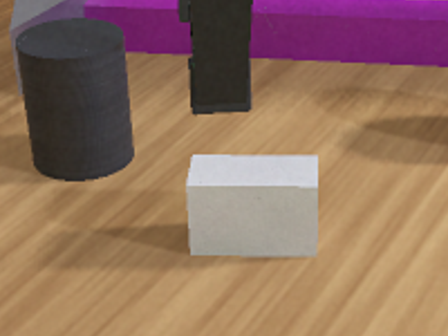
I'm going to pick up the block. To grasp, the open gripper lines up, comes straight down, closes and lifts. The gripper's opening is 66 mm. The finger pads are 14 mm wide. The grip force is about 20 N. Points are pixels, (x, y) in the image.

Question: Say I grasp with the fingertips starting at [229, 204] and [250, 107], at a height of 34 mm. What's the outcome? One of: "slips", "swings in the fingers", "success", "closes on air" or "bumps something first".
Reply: closes on air
